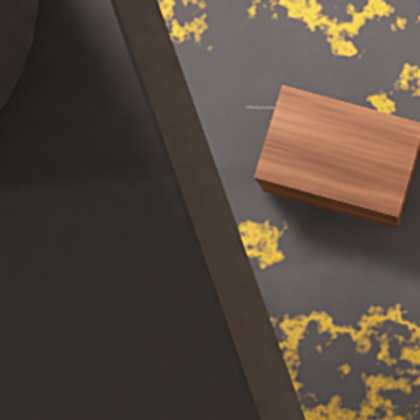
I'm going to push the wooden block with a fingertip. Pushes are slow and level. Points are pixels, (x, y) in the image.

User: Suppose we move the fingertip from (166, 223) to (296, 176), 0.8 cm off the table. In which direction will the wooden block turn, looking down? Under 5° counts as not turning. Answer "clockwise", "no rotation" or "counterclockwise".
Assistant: no rotation
